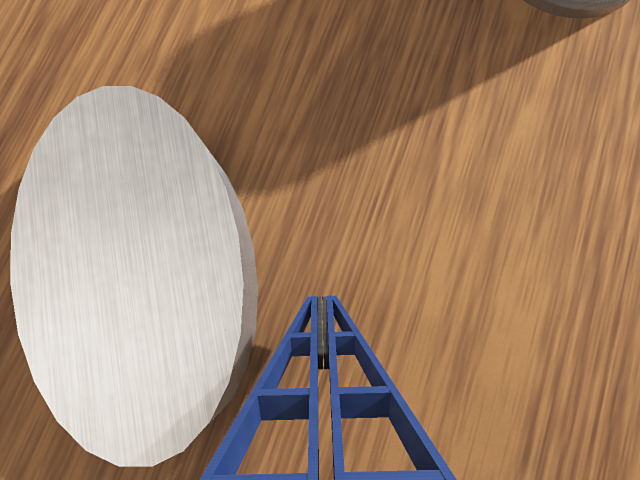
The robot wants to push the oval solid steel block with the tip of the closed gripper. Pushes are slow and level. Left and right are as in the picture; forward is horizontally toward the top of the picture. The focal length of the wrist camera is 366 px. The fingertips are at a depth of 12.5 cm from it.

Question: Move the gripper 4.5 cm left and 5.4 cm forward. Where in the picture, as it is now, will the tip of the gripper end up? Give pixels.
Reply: (199, 154)

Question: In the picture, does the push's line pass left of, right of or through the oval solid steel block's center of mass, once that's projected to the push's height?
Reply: Right of it

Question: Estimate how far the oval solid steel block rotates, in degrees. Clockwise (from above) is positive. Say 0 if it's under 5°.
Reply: -17

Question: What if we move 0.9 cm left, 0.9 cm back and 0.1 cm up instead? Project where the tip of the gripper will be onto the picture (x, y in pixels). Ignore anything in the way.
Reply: (295, 330)

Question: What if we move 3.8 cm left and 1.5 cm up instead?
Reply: (195, 303)
